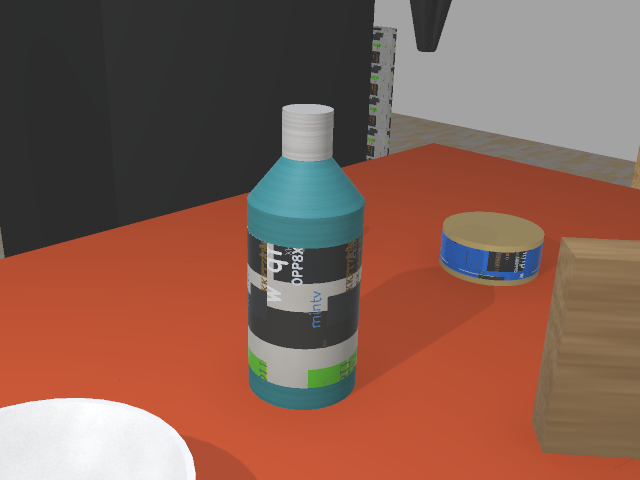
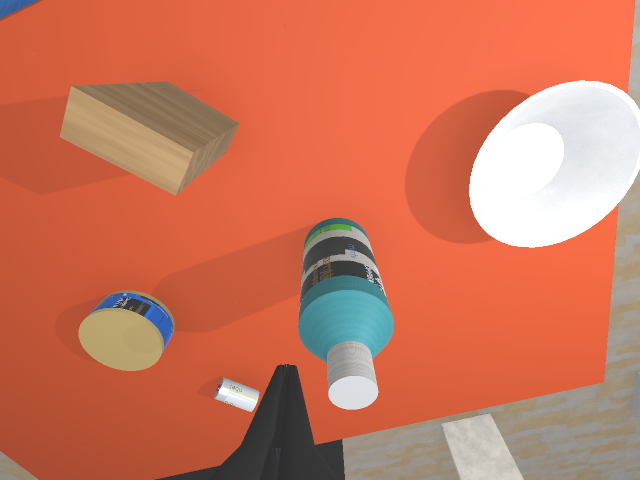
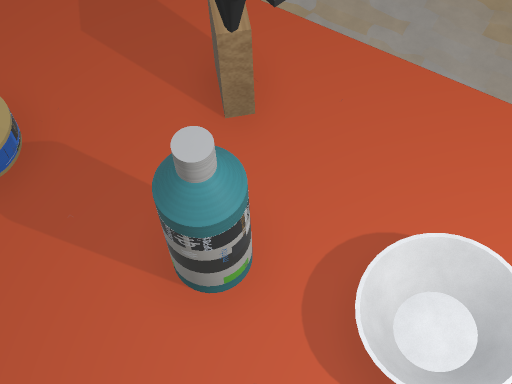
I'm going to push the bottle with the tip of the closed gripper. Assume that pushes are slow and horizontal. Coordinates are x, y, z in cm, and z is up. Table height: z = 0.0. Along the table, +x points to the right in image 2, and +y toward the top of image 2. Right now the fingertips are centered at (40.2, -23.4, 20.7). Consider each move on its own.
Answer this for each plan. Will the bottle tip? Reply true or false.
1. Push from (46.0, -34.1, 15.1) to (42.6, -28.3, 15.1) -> true
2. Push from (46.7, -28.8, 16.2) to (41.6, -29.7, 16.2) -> true
